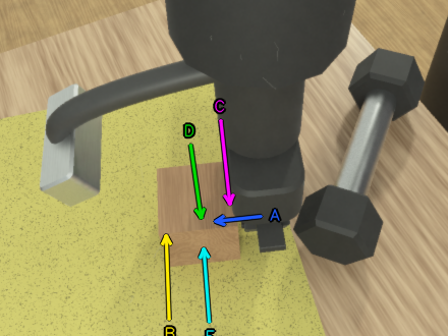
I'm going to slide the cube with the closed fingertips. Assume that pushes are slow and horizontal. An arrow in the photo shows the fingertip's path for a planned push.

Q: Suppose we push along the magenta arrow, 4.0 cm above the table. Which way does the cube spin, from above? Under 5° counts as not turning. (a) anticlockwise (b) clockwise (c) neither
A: b
